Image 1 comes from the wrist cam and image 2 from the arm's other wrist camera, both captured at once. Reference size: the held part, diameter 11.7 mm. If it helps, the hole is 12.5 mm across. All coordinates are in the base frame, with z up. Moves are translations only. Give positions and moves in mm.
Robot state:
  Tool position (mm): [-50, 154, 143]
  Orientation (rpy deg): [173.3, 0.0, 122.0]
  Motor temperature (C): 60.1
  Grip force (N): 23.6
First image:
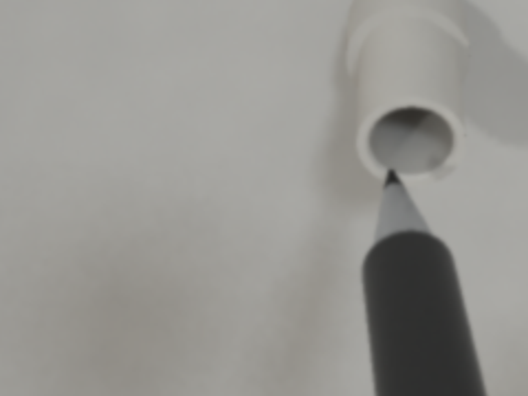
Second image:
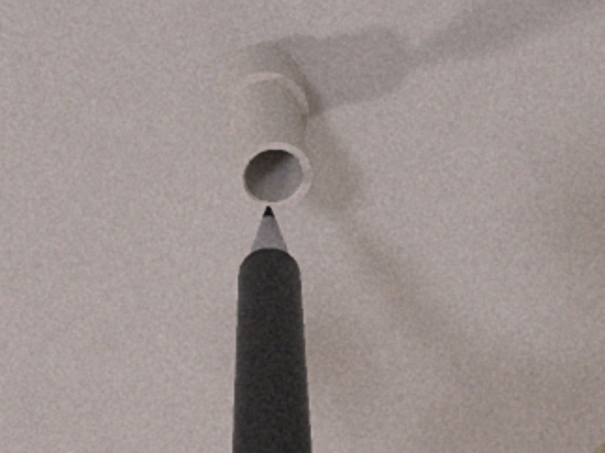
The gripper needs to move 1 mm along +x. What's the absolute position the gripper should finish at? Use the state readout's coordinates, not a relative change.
[-49, 154, 143]
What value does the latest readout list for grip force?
23.6 N
